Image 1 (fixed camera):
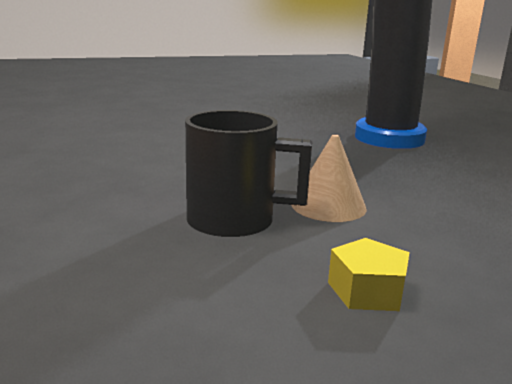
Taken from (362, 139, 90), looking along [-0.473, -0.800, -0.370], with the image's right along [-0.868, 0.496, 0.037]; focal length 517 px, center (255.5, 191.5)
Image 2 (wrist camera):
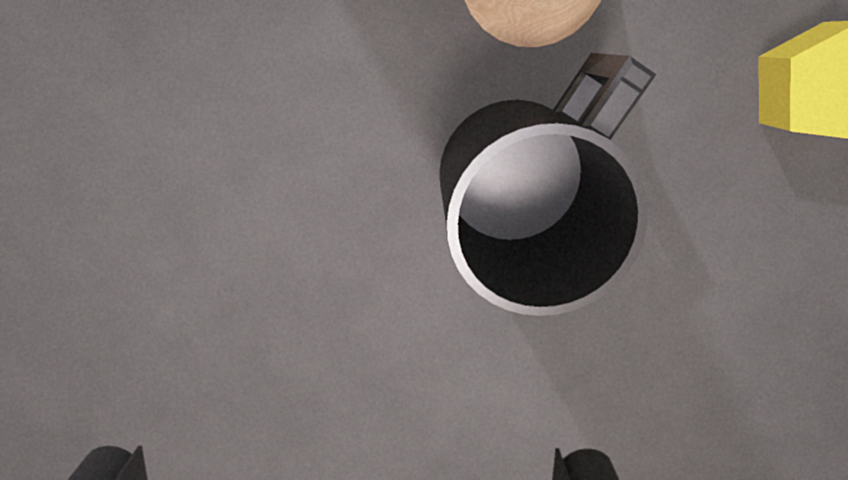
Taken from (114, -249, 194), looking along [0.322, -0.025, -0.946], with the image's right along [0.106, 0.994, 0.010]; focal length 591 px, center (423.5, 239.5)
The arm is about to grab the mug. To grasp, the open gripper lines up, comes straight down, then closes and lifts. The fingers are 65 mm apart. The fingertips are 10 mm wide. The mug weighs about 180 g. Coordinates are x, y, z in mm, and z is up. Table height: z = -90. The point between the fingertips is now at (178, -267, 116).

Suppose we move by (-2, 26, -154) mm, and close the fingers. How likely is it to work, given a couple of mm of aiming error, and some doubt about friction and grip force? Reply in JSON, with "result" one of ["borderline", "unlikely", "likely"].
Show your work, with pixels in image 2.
Open fingertips: (373, 197) and (533, 199)
Their height above the table: 52 mm
Way in: clear.
The fingers overlap it by 31 mm from their tips.
Width at the pads: 4 mm
Once gripped, the pads press on it about 5° from head-on.
Weight: about 180 g
Center of mass: (533, 180), 37 mm horizontally from the middle of where it's gripped
The pads can hold that.
Answer: {"result": "likely"}

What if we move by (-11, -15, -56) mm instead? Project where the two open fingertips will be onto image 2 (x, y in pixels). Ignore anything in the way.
(173, 283) and (439, 286)

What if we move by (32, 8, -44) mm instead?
(288, 450) and (550, 451)
